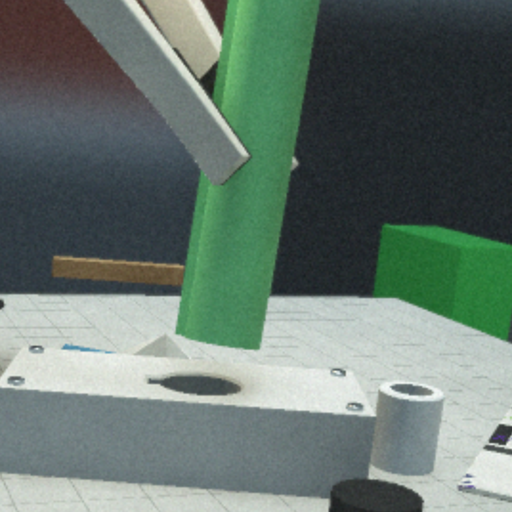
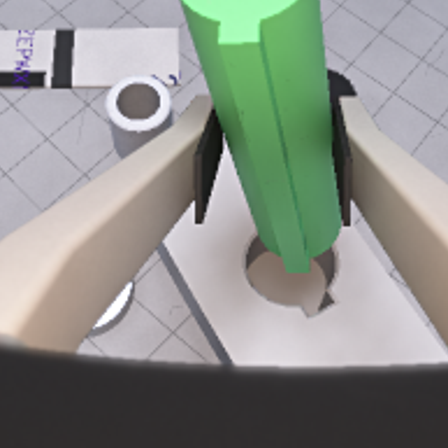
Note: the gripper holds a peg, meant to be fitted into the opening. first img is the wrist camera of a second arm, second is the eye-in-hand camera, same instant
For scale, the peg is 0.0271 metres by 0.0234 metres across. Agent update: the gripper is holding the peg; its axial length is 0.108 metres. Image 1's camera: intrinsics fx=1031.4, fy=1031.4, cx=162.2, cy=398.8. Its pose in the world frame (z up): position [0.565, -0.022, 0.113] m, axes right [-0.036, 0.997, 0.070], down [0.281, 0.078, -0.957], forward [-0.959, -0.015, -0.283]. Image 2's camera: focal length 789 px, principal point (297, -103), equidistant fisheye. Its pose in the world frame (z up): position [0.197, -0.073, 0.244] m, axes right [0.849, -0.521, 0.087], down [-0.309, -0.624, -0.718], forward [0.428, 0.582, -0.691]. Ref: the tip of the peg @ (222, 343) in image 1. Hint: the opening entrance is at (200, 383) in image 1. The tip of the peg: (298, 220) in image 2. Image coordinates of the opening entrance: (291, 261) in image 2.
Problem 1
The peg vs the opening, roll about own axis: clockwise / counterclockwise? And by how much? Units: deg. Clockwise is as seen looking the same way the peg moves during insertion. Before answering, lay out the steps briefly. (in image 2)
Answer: Across its bottom, its midline runs from (256, 221) to (341, 219)
Matched to the opening, that would run from (262, 241) to (334, 199)
So it's rolled about 32° clockwise
Answer: Clockwise, 32°

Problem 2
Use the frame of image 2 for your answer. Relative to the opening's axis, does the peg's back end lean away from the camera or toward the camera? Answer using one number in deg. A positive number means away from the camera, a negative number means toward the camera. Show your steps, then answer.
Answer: Bottom at (298, 220)
50 mm back along its center line: (280, 135)
If it were straight, that would be at (319, 133)
The difference has a component of 8.9 px toward the camera
At about 3.94 px/mm, that's 8.9 / 3.94 = 2.3 mm
Its back end leans asin(2.3 / 50) = 3° that way, so its bottom points away from the camera
Answer: -3

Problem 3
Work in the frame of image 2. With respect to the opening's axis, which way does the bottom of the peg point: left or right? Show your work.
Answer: Bottom at (298, 220)
50 mm back along its center line: (280, 135)
If it were straight, that would be at (319, 133)
The difference has a component of 37.7 px left
At about 4.56 px/mm, that's 37.7 / 4.56 = 8.3 mm
Its back end leans asin(8.3 / 50) = 10° that way, so its bottom points right
Answer: Right

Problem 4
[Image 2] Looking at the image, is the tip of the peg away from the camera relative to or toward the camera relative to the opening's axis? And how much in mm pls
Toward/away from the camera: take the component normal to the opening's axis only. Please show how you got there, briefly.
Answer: Image 2: bottom at (298, 220), opening at (291, 261)
Image 1: bottom at (222, 343), opening at (200, 383)
Let g be the gap along the axis, d the offset away from image 2's camera, and s the offset to the right in image 2
s ≈ -0.6 mm
In image 2 it looks 11.5 mm out along the axis: 0.35 g + 0.94 d = 11.5
In image 1 it looks 12.7 mm out along the axis: 0.96 g - 0.18 d - 0.2 s = 12.7
Solving: g = 14.4 mm, d = 6.9 mm
Answer: Away, 6.9 mm
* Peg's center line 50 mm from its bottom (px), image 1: (249, 178)
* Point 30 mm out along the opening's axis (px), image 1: (208, 288)
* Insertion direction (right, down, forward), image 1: [-0.07, 0.96, 0.28]
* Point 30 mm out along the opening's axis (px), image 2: (301, 221)
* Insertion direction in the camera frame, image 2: [-0.09, 0.72, 0.69]
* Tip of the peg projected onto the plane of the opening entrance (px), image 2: (294, 239)
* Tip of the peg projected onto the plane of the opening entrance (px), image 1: (218, 388)

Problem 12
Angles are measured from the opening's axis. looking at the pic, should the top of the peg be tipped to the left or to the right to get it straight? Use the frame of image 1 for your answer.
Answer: left

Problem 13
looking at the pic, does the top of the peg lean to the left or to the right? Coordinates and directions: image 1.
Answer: right
